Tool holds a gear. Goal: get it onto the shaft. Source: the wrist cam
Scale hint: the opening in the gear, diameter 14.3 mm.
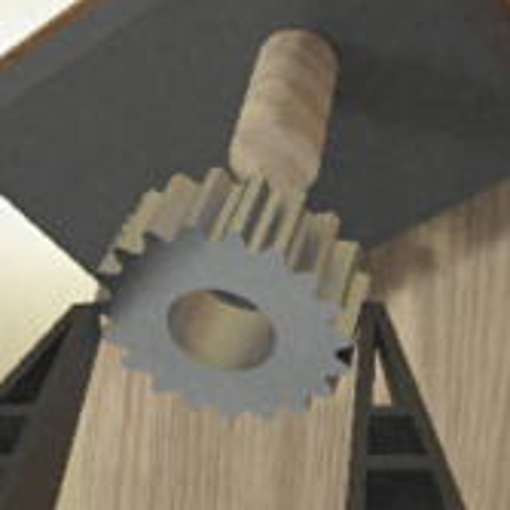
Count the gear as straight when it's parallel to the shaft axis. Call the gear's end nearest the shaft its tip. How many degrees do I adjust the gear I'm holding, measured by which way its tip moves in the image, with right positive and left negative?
-6.0°
